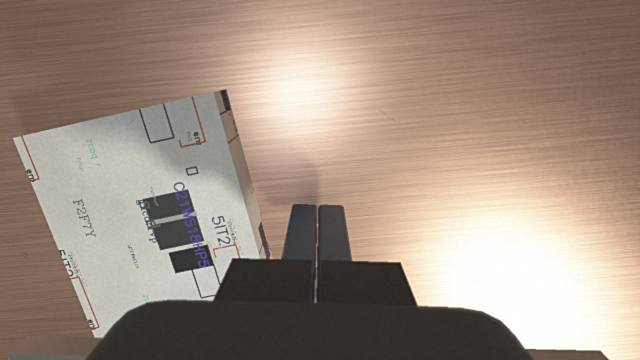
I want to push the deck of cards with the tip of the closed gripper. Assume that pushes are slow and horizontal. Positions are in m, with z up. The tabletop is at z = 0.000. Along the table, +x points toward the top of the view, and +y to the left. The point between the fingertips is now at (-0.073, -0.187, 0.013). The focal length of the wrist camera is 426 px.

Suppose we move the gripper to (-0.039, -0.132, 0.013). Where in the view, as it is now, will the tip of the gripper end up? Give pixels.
(152, 130)

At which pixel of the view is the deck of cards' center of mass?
(167, 238)

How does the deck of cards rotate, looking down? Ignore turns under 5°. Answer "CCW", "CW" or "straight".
CCW

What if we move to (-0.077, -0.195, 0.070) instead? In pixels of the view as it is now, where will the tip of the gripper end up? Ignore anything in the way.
(351, 331)

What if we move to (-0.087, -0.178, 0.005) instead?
(295, 250)
